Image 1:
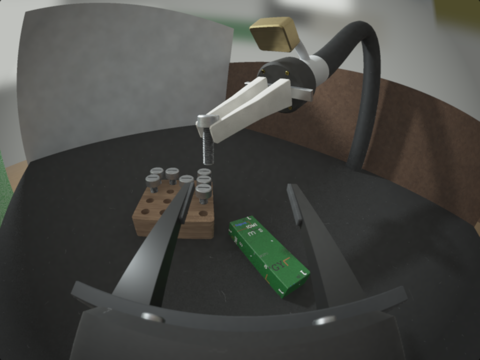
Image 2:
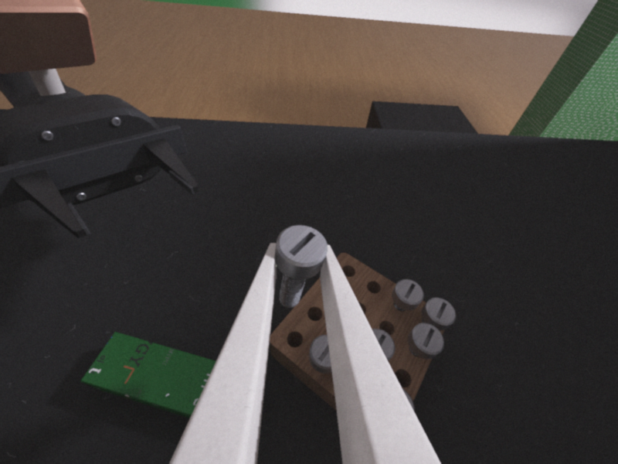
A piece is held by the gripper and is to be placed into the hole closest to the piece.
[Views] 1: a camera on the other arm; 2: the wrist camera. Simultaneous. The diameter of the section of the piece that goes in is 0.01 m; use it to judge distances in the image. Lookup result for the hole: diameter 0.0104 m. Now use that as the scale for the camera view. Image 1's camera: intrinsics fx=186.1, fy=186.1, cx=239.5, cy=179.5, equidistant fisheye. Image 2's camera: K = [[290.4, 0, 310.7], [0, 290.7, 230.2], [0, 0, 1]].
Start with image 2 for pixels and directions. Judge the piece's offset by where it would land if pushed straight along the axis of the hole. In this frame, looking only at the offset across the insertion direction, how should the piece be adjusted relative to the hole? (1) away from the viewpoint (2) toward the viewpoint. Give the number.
1
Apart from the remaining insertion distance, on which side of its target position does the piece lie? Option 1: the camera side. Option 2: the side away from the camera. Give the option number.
1
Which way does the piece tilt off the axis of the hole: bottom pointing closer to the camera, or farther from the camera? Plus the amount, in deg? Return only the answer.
0 degrees
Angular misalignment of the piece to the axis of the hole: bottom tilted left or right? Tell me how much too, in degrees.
left, 5 degrees
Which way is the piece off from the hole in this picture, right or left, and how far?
Left, 4.6 mm
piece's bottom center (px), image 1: [208, 163]
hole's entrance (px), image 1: [203, 213]
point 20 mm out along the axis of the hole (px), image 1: [203, 198]
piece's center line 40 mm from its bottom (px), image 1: [208, 120]
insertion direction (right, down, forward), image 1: [-0.10, 0.89, 0.45]
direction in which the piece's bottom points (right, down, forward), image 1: [-0.04, 0.92, 0.39]
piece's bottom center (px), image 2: [289, 298]
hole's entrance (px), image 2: [294, 339]
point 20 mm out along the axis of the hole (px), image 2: [296, 327]
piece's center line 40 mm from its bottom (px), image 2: [301, 250]
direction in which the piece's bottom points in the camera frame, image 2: [-0.17, 0.63, 0.76]
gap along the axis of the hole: 59.7 mm
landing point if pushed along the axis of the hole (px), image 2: [287, 342]
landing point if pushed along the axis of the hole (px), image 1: [207, 214]
